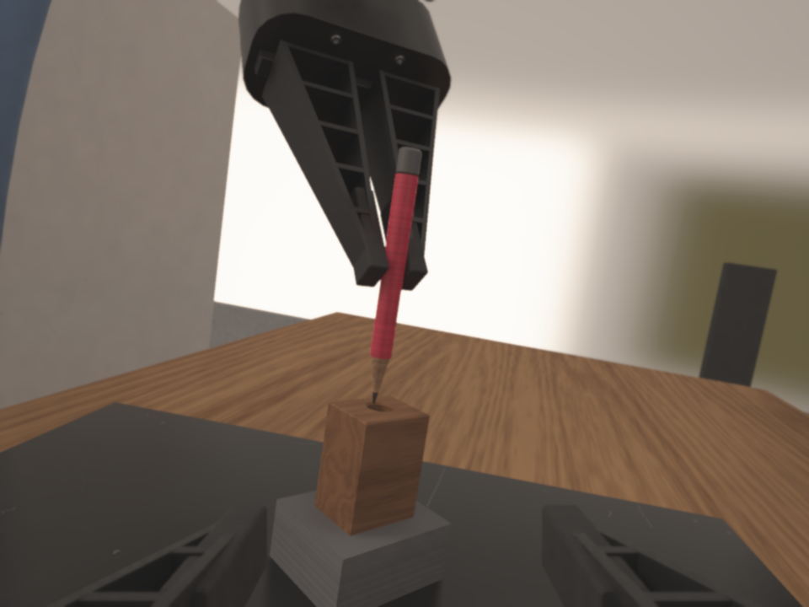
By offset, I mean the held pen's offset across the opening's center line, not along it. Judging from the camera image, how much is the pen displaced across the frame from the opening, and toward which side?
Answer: 3 mm toward the left
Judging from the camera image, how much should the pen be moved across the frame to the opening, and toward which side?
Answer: 3 mm toward the right
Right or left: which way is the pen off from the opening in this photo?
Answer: It's off to the left.
